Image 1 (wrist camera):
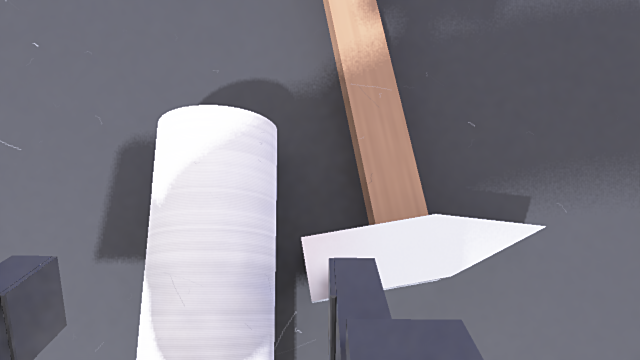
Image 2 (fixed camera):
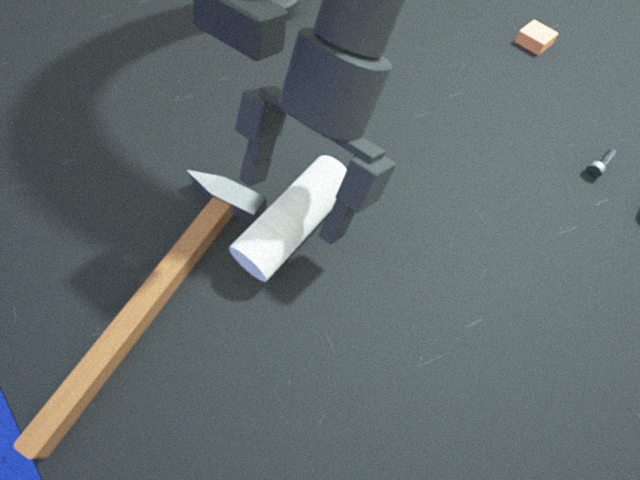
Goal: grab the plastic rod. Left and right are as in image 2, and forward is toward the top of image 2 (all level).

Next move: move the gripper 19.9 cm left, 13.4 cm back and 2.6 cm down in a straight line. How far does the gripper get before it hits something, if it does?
About 6.1 cm
